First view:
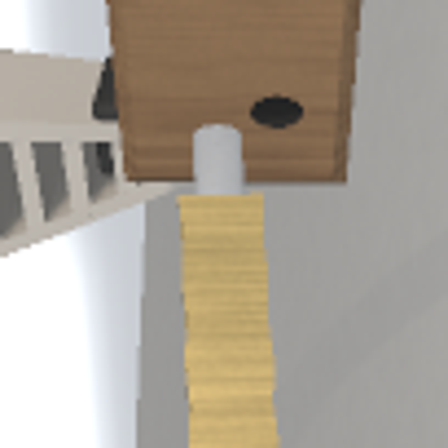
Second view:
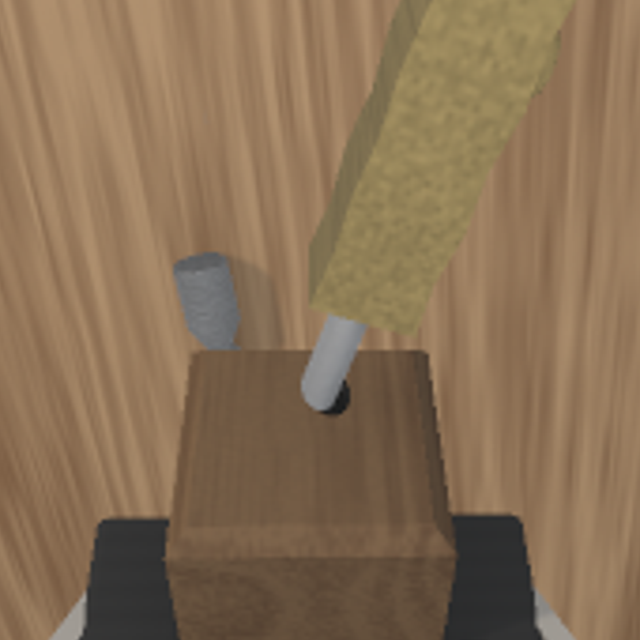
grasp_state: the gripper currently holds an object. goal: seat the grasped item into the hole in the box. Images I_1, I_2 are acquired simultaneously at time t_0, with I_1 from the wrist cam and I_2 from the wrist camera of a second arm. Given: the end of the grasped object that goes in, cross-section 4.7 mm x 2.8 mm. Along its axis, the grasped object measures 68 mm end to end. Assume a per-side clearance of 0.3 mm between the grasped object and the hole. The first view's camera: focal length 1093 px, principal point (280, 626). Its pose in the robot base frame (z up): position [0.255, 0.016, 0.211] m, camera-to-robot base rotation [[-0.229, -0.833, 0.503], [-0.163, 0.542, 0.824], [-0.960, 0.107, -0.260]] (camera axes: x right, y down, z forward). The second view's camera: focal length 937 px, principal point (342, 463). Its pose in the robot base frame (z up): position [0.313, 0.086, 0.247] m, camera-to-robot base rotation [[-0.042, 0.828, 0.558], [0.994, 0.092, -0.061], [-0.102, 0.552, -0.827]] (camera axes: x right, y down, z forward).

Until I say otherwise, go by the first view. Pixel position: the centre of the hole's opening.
(276, 112)

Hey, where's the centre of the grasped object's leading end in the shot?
(216, 134)

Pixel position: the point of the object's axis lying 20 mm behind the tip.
(226, 320)

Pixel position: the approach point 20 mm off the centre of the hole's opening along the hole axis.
(279, 240)

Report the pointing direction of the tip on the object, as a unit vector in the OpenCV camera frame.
[-0.06, -0.97, 0.25]

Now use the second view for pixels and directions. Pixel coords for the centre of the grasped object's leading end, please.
(317, 391)

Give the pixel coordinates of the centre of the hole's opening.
(331, 394)

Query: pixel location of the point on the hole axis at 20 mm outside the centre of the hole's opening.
(334, 185)

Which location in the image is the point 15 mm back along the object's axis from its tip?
(388, 225)

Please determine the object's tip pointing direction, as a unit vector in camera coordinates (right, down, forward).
[-0.33, 0.69, 0.64]

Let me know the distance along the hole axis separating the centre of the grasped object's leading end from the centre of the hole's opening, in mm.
6 mm

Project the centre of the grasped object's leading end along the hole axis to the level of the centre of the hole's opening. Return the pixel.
(317, 443)

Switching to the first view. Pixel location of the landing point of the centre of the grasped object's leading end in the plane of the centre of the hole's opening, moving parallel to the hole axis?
(217, 99)

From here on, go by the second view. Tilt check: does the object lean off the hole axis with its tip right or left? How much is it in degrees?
Left, 18°

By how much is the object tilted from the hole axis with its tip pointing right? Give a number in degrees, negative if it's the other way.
-18

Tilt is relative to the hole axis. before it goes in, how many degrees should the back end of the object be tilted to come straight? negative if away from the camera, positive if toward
+4°

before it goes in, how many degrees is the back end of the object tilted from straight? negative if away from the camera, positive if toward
-4°

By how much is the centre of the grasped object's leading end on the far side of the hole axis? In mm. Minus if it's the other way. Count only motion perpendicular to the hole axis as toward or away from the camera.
-6

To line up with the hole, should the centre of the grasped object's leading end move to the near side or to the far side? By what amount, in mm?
Far side, 6 mm

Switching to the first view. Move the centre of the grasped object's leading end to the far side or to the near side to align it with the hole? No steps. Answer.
Far side
